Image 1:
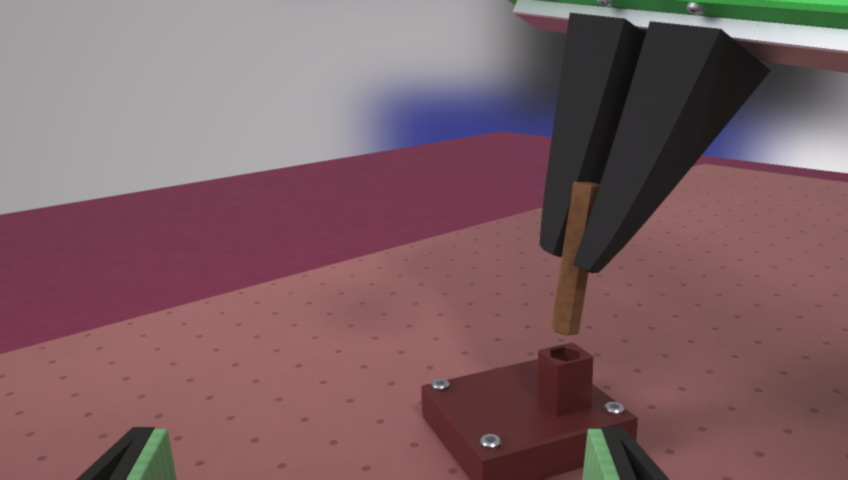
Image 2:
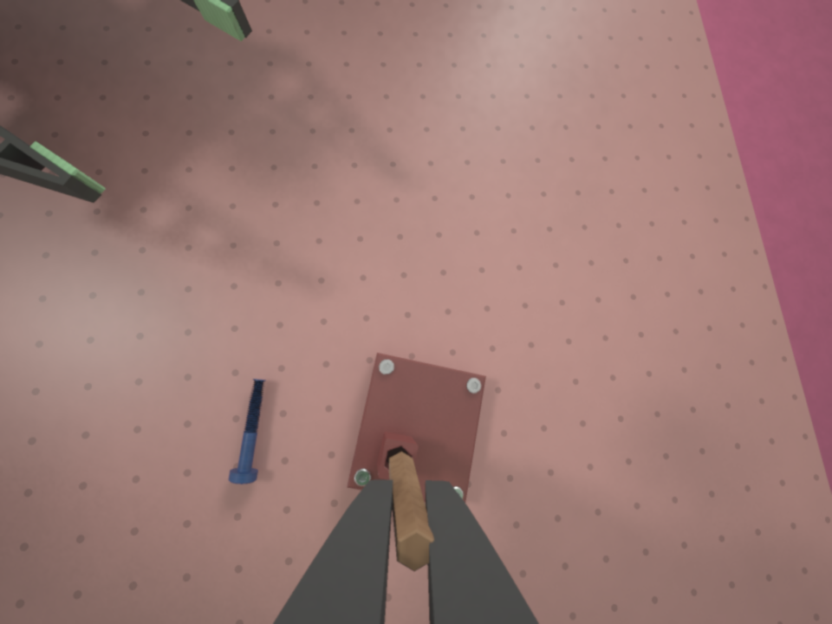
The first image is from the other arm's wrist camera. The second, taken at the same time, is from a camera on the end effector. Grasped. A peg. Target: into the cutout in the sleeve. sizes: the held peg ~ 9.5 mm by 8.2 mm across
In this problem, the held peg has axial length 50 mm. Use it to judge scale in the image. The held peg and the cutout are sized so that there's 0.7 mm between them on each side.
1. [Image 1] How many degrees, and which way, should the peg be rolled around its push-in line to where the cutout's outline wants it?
10° clockwise.
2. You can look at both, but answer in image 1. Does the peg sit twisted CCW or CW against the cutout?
It sits twisted 10° CCW.
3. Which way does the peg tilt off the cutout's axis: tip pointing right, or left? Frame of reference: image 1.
left
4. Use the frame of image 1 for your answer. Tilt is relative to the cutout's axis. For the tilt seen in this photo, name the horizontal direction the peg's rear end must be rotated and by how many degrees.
Left, 7°
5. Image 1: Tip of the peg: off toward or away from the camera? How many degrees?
Toward, 6°
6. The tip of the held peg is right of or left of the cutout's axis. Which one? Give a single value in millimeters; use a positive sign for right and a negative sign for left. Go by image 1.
0
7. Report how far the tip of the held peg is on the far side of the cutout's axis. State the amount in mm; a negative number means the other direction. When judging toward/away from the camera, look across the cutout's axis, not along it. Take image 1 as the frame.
0
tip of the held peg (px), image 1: (564, 331)
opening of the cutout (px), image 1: (565, 353)
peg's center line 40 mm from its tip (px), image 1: (583, 213)
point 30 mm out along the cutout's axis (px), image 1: (567, 269)
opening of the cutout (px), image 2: (398, 461)
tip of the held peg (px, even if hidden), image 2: (400, 464)
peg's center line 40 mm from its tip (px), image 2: (411, 527)
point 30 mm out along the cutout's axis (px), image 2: (406, 482)
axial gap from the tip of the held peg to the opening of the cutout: 8 mm
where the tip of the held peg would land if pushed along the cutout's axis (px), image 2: (398, 459)
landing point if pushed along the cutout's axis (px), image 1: (564, 353)
